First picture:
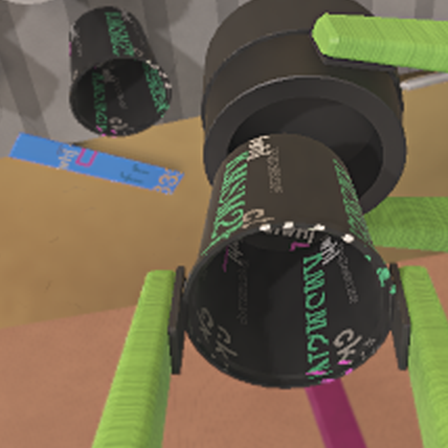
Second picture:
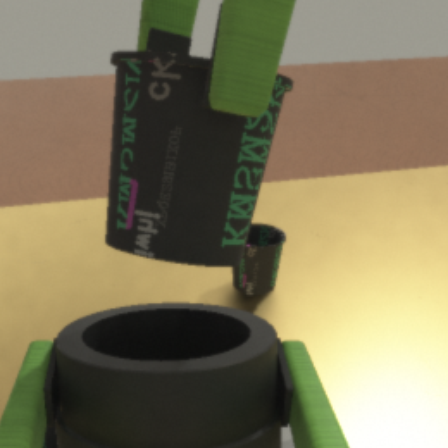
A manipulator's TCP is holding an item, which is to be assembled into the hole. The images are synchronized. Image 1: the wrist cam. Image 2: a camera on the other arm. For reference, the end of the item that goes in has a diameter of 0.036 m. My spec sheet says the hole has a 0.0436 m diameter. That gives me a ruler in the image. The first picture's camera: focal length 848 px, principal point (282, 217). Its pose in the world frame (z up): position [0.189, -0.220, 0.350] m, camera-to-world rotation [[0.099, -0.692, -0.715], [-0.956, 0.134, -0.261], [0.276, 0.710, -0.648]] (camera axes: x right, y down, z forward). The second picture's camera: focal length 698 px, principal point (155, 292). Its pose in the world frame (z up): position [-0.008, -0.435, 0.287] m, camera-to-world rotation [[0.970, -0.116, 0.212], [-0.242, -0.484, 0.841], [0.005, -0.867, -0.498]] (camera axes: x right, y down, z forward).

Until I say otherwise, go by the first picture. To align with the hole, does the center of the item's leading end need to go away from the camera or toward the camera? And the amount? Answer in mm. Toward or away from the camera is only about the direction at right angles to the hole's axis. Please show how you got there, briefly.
The first picture: leading end at (282, 195), hole at (304, 160)
The second picture: leading end at (173, 251), hole at (166, 331)
Let g be the gap along the axis, d the offset away from the first picture's camera, and s the offset to the right in the first picture
s ≈ -6.5 mm
In the first picture it looks 8.5 mm out along the axis: 0.65 g + 0.76 d + 0.02 s = 8.5
In the second picture it looks 20.9 mm out along the axis: 0.95 g - 0.12 d - 0.29 s = 20.9
Solving: g = 19.4 mm, d = -5.2 mm
So: Away, 5.2 mm
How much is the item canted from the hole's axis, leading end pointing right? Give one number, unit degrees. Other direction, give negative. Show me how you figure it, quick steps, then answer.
Leading end at (282, 195)
30 mm back along its center line: (286, 265)
If it were straight, that would be at (284, 283)
The difference has a component of 2.9 px right
At about 4.35 px/mm, that's 2.9 / 4.35 = 0.7 mm
Its rear end leans asin(0.7 / 30) = 1° that way, so its leading end points left
So: -1
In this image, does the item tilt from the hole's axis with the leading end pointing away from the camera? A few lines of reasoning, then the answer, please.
If it were straight, the item would be seen about 43° from end-on
It's seen about 32° from end-on
Its rear end leans 43 - 32 = 11° toward the camera, so its leading end points away from the camera
So: Yes
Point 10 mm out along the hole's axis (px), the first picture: (306, 184)
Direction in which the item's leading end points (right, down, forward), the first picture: [-0.03, -0.55, 0.83]
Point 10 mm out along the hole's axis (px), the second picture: (164, 294)
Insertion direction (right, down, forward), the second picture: [0.03, 0.97, 0.26]
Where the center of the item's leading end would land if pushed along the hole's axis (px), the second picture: (174, 322)
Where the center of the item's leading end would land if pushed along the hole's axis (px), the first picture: (280, 147)
